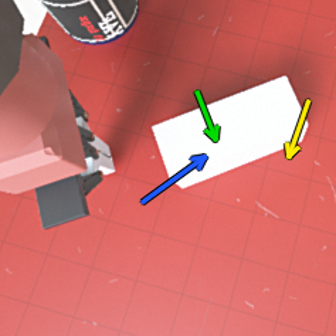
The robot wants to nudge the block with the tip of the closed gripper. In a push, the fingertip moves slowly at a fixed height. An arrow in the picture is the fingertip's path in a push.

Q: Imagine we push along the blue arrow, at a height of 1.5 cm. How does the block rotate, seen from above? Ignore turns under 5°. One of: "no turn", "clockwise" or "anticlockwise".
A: no turn
